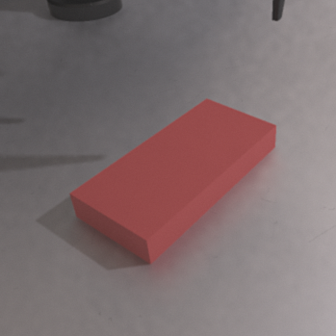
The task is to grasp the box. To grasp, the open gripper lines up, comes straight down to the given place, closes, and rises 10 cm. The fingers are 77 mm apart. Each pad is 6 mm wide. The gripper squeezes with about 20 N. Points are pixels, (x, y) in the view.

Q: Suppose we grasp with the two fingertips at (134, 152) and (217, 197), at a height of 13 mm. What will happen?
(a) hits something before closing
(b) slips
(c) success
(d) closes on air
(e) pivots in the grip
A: c
